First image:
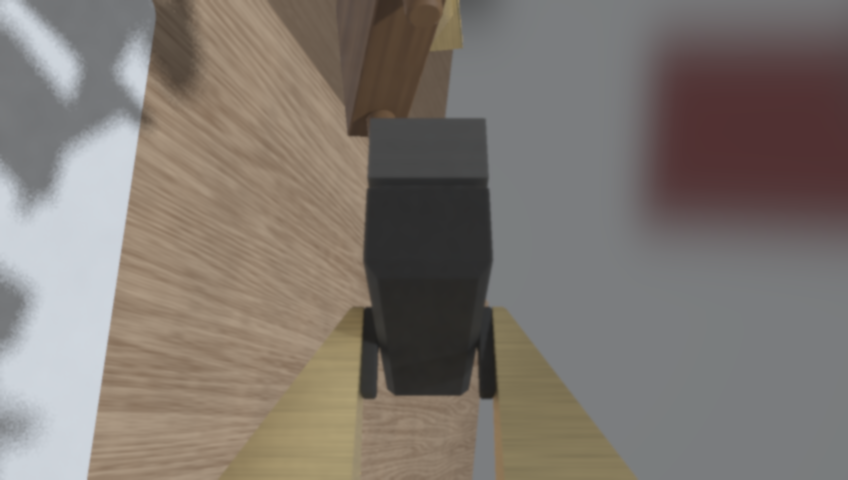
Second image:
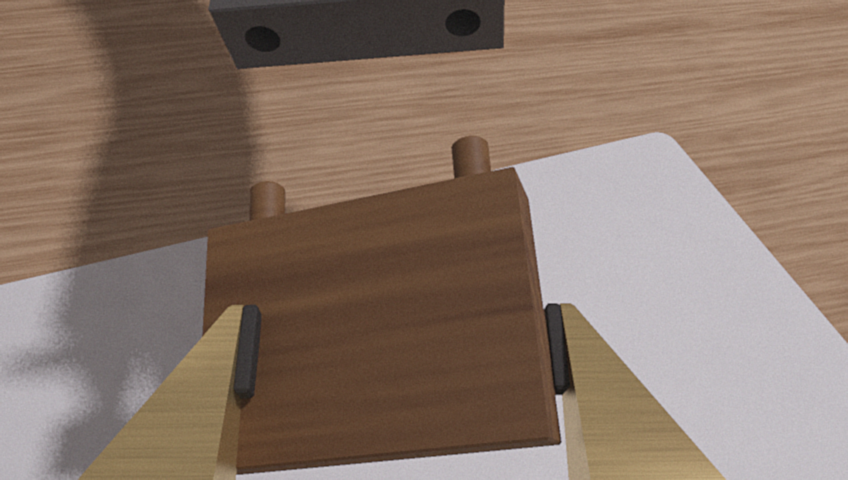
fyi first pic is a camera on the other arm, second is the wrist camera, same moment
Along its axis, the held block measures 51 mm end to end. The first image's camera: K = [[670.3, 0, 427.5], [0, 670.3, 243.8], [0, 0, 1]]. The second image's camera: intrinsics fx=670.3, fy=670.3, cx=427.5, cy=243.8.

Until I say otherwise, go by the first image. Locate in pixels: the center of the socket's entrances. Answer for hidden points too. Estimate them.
(428, 218)

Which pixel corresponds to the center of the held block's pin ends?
(402, 92)

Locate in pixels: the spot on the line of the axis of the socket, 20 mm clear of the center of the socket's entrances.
(428, 127)

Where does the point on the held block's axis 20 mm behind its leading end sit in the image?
(391, 16)

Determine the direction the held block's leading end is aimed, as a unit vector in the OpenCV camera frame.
[0.13, 0.89, -0.44]

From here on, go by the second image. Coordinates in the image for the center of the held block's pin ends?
(364, 166)

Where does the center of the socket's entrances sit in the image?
(361, 31)

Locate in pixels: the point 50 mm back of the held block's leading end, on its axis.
(375, 455)

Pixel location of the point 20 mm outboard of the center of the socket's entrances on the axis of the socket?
(358, 112)

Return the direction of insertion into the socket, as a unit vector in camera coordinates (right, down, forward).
[-0.02, -0.88, 0.47]

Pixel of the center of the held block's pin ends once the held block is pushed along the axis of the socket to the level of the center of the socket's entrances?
(367, 49)

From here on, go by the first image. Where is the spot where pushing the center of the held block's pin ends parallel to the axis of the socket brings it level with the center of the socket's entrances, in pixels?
(399, 217)

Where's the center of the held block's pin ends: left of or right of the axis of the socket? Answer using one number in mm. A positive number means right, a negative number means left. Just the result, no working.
-5

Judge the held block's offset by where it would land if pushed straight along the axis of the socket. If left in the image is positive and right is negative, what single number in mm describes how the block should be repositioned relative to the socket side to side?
-5 mm

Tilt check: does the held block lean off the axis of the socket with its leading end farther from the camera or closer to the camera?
farther

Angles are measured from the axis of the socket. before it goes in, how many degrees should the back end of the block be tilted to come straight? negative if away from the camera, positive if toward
-2°

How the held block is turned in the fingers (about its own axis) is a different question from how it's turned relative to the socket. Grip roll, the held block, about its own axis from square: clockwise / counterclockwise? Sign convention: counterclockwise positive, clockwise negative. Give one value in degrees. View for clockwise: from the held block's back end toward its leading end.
+20

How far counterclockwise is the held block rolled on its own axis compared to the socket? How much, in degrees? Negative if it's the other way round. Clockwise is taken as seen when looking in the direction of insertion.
+13

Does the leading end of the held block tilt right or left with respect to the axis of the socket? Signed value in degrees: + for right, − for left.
+7

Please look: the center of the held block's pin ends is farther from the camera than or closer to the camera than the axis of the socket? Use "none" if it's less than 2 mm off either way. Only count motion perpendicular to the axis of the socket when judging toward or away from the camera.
none

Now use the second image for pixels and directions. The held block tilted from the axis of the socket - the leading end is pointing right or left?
left

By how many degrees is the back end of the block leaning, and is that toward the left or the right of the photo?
4°, toward the right.
